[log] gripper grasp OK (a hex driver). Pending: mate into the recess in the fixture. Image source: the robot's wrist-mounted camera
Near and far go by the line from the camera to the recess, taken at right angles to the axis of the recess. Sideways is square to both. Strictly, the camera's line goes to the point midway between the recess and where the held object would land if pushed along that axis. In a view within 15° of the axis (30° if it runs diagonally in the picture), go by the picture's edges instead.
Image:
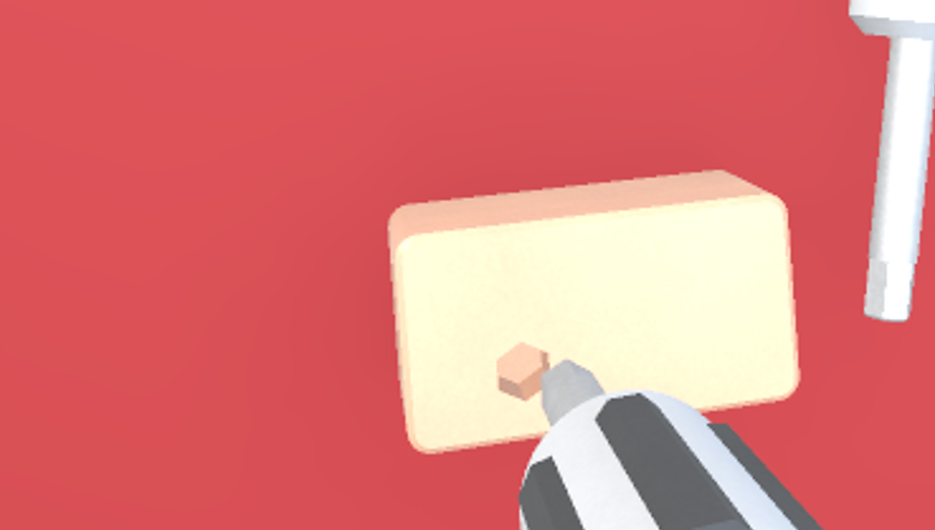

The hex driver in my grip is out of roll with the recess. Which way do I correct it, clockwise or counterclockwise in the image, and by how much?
Counterclockwise, by 4°.
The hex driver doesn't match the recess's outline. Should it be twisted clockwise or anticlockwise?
anticlockwise
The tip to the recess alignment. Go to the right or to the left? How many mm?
Left, 4.3 mm
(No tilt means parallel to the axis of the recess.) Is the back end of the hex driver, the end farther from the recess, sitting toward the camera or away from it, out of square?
Toward the camera
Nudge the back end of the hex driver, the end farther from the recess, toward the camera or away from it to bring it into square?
Away from it
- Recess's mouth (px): (523, 371)
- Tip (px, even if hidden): (565, 387)
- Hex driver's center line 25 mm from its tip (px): (592, 434)
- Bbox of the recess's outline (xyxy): [496, 343, 550, 400]
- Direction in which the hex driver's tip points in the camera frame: [-0.24, 0.03, 0.97]
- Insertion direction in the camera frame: [-0.25, 0.01, 0.97]
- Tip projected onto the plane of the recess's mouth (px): (554, 367)
